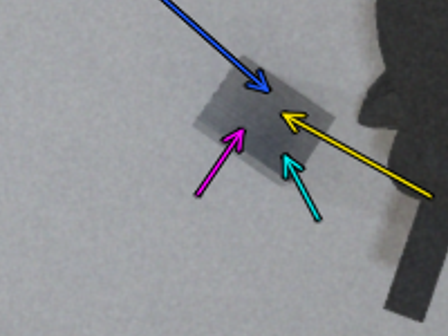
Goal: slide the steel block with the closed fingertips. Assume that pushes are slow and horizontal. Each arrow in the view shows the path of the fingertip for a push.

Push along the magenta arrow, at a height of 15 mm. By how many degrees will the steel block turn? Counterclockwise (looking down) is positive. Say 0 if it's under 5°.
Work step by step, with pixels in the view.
The push goes from [198, 194] to [241, 130].
In the view, it goes mostly up.
The center of mass is at [261, 121].
The push's line passes left of the center of mass.
Pushing up, left of the center of mass, turns it clockwise.
Answer: -16
